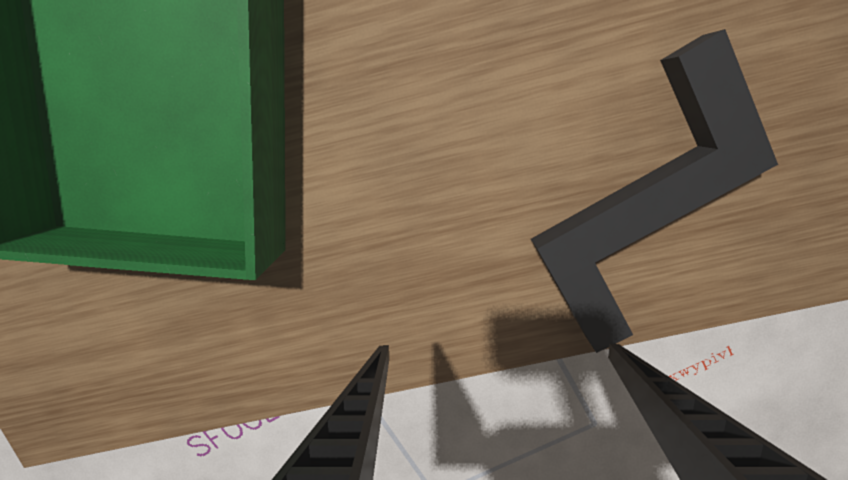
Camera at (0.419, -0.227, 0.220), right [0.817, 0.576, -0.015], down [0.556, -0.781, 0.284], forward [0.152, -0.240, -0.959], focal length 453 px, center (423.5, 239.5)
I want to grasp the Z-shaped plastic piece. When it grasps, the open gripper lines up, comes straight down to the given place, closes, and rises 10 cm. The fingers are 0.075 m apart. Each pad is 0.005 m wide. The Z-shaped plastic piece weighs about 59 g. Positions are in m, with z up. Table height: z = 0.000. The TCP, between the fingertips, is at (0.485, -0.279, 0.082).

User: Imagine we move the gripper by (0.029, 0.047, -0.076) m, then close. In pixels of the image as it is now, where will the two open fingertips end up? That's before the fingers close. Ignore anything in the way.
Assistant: (504, 233) and (659, 231)

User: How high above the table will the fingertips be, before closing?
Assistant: 0.006 m

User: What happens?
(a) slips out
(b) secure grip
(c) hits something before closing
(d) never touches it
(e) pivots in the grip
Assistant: b
